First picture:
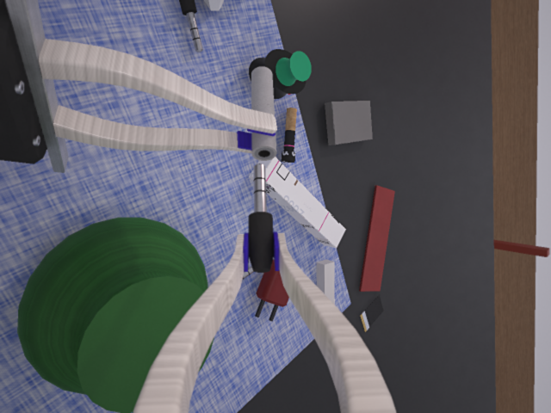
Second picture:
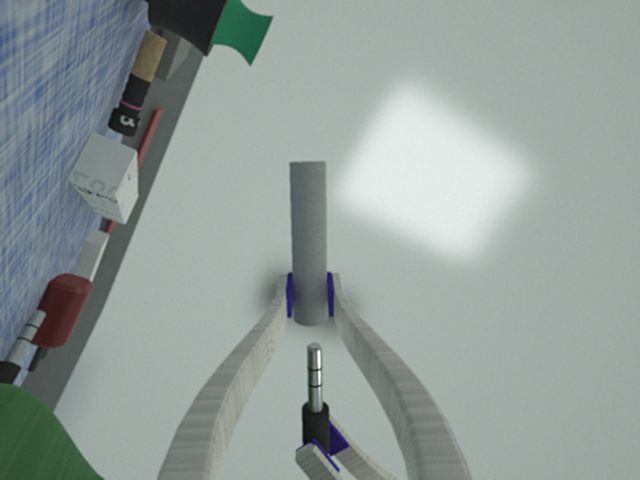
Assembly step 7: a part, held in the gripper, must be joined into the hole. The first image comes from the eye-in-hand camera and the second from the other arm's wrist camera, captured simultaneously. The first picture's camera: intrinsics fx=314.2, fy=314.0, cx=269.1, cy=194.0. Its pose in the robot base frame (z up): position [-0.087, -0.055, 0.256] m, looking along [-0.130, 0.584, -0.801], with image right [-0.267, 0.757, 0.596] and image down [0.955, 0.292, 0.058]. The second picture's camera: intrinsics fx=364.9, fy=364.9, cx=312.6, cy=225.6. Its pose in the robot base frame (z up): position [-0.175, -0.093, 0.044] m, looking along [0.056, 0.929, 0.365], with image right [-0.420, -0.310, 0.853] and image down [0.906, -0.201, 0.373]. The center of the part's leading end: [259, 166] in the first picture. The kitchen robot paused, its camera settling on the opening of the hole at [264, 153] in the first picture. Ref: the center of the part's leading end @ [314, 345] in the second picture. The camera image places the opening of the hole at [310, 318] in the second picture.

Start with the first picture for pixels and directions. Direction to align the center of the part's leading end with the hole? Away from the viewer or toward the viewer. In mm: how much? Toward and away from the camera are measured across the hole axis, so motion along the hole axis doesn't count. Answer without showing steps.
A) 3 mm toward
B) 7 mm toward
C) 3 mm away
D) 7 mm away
C
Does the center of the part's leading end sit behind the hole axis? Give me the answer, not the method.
no
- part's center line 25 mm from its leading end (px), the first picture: [260, 207]
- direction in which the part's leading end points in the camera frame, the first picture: [-0.03, -0.88, 0.48]
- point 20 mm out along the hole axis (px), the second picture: [311, 361]
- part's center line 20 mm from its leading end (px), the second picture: [315, 388]
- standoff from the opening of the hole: 10 mm
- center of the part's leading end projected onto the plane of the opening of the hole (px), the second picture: [314, 322]
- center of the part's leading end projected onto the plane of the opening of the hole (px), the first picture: [259, 150]
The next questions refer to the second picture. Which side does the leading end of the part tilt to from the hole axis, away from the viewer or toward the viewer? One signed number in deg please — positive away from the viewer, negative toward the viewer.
0
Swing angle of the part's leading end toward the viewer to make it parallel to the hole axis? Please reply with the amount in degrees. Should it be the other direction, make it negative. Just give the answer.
0
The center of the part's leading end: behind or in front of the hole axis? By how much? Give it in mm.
4 mm in front
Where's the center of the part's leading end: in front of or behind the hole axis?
in front
